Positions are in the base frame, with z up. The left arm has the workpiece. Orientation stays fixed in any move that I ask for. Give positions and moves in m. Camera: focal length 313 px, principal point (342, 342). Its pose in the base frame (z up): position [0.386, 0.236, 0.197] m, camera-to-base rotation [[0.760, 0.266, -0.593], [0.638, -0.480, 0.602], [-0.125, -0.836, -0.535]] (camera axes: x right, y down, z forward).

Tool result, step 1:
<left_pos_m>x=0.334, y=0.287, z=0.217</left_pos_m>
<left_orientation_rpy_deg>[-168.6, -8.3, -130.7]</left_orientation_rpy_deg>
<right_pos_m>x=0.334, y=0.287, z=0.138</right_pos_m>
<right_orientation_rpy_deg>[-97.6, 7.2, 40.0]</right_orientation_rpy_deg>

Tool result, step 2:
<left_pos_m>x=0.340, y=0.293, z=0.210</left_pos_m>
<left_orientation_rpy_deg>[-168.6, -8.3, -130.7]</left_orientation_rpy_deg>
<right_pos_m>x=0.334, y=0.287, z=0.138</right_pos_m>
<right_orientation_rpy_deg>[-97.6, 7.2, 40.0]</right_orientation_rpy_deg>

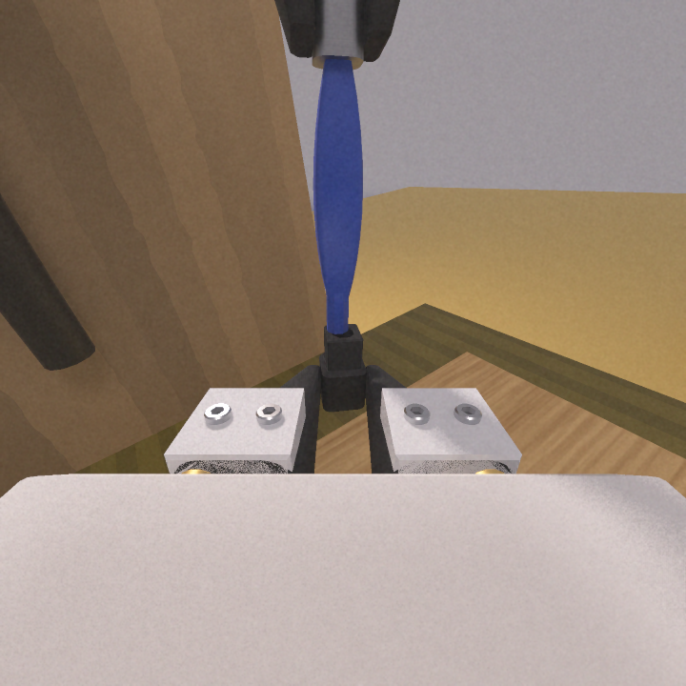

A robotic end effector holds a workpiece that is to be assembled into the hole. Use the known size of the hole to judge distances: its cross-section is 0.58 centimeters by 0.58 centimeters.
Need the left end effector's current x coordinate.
0.340 m

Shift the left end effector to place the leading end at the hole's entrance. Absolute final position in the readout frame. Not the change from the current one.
x=0.339, y=0.296, z=0.207
